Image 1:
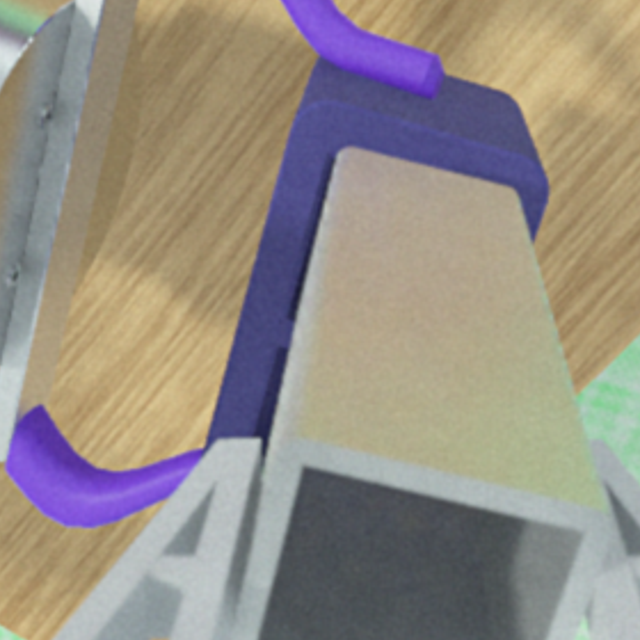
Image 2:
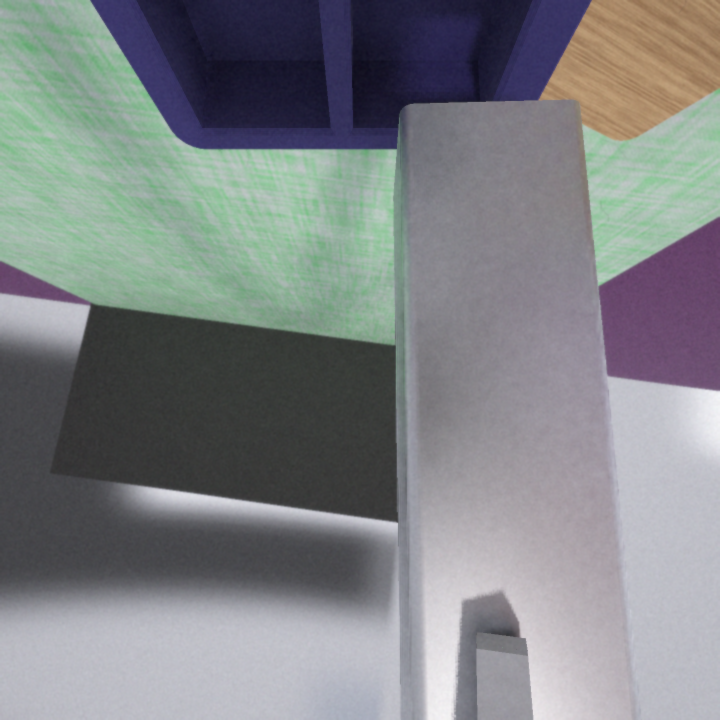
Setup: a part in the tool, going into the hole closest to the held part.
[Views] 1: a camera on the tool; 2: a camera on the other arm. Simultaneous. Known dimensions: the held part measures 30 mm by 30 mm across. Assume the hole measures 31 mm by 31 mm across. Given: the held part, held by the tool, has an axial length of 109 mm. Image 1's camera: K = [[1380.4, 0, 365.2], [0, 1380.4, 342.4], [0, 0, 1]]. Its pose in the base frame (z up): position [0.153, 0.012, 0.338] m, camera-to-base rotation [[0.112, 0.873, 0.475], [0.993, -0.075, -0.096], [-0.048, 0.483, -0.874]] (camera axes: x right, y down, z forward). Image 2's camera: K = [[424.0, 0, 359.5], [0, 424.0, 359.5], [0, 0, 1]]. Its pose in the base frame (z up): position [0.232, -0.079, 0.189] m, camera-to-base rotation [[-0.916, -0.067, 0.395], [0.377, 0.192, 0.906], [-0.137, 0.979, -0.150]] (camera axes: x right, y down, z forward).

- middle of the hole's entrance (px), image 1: x=392, y=266
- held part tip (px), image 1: x=407, y=254
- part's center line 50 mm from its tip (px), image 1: x=407, y=370
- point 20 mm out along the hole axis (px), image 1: x=391, y=303
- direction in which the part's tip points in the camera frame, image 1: [0.03, -0.36, 0.93]
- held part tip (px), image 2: x=471, y=159
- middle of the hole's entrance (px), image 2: x=427, y=79
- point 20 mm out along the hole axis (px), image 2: x=430, y=167
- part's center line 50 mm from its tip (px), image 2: x=484, y=413
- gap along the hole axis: 18.1 mm
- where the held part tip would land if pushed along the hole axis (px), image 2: x=467, y=80
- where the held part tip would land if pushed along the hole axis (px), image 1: x=407, y=223
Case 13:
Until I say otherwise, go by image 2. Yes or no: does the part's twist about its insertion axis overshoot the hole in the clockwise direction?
No
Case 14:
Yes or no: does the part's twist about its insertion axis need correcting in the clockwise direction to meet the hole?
Yes
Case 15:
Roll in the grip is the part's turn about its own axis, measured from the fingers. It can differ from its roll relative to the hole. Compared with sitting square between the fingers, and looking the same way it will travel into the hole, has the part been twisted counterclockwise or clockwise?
clockwise
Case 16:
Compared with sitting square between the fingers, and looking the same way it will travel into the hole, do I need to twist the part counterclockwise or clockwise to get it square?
counterclockwise
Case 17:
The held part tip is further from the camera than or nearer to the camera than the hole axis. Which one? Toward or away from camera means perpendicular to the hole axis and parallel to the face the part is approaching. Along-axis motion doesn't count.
further
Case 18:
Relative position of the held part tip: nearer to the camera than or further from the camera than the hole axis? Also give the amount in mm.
further, 2.1 mm
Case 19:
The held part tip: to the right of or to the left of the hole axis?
right
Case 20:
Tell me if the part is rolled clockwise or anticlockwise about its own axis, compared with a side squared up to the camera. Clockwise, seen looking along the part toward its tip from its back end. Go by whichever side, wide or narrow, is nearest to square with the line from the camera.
clockwise
